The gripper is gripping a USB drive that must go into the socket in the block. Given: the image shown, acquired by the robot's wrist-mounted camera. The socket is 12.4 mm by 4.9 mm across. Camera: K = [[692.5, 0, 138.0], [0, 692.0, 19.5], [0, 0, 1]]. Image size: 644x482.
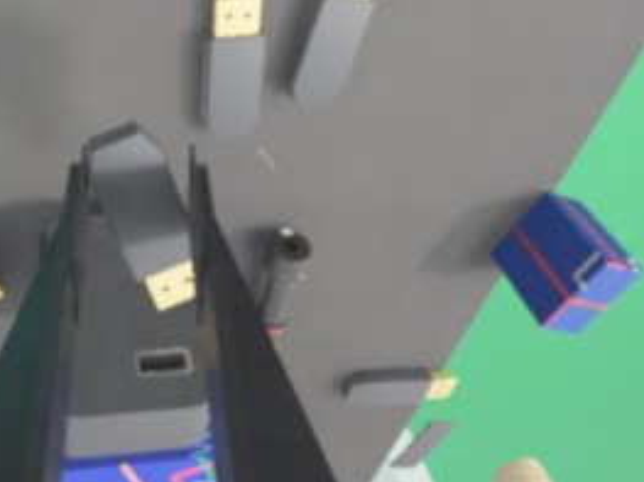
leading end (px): (181,293)
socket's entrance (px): (163,362)
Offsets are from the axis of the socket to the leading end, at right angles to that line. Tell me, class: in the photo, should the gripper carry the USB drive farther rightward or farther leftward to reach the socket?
It should carry it farther leftward.
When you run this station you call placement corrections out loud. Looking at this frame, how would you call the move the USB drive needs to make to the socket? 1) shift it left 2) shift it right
1
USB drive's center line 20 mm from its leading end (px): (155,234)
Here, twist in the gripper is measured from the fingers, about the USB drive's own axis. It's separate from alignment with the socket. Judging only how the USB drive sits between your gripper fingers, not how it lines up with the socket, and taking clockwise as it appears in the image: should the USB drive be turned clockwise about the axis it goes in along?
Yes
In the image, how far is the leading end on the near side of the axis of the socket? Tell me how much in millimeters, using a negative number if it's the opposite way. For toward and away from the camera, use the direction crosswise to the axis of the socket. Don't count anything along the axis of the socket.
-1
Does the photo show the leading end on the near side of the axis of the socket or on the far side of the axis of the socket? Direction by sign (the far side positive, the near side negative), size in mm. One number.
1
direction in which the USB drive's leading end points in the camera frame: [0.31, 0.83, 0.47]
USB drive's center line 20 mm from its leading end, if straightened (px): (189,233)
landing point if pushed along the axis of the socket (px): (171,360)
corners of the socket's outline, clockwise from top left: (137,355), (185,351), (188,369), (140,373)
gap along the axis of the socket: 26 mm
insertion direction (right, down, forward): [-0.07, 0.86, 0.51]
